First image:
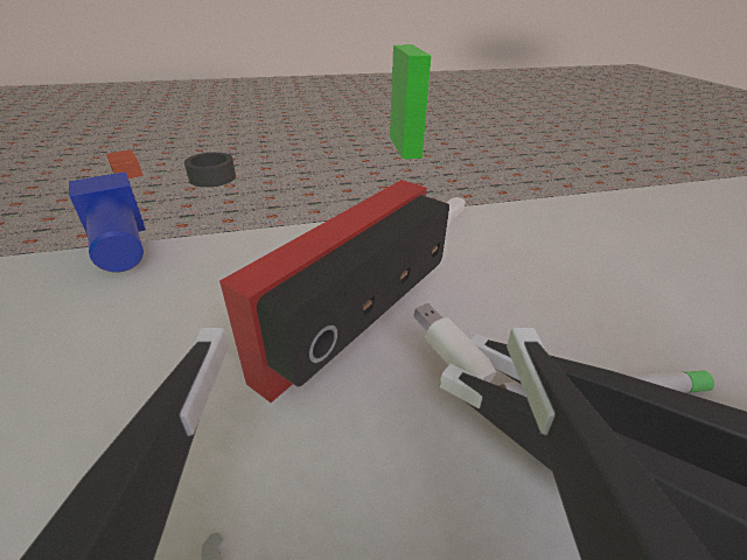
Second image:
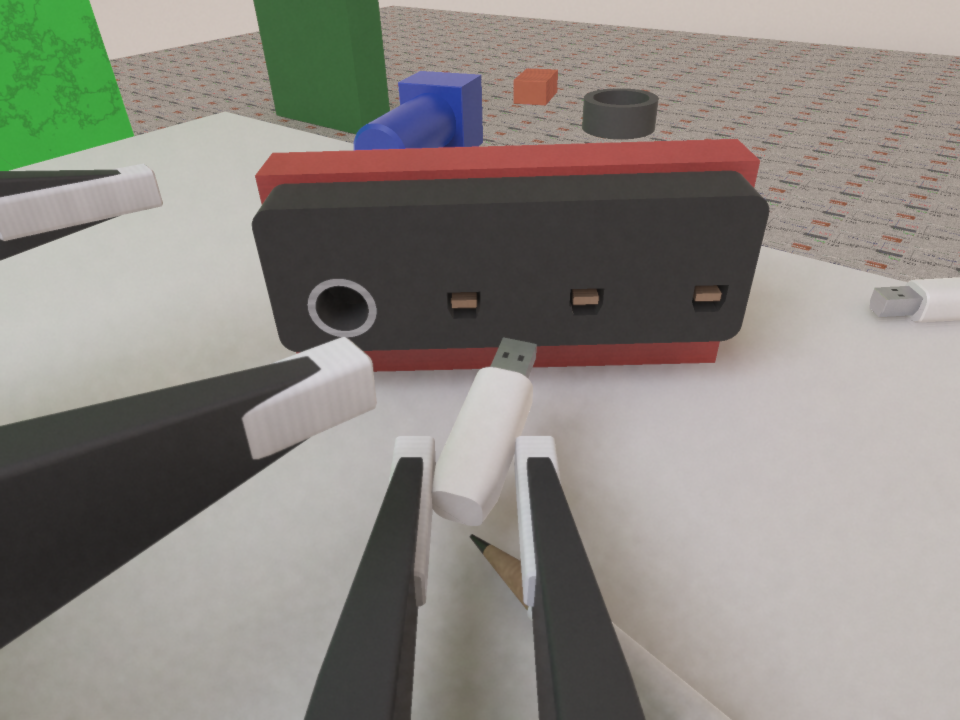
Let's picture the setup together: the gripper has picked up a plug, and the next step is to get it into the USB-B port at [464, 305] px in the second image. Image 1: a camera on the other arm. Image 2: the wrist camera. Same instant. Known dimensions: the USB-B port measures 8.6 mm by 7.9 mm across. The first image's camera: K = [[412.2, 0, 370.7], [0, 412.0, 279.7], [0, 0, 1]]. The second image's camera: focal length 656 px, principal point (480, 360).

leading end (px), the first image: (420, 310)
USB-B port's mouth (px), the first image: (368, 306)
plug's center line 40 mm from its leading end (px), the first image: (478, 372)
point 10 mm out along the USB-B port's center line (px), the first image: (385, 315)
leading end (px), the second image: (519, 351)
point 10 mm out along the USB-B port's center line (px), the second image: (463, 326)
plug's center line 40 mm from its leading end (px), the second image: (464, 489)
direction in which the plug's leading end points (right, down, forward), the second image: [0.31, -0.68, 0.67]
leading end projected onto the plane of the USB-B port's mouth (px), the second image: (515, 305)
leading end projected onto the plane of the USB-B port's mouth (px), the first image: (385, 293)
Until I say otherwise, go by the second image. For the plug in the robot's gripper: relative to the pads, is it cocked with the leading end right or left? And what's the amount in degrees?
right, 18°
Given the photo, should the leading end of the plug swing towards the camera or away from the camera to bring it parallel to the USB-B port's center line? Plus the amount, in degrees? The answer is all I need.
away, 9°
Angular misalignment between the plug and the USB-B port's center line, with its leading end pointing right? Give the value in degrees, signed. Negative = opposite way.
19
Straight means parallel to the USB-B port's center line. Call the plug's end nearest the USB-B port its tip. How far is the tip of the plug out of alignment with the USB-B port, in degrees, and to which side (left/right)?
19 degrees, right
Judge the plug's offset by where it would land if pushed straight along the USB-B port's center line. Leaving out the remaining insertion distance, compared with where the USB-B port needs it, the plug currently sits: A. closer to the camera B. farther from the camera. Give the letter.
B
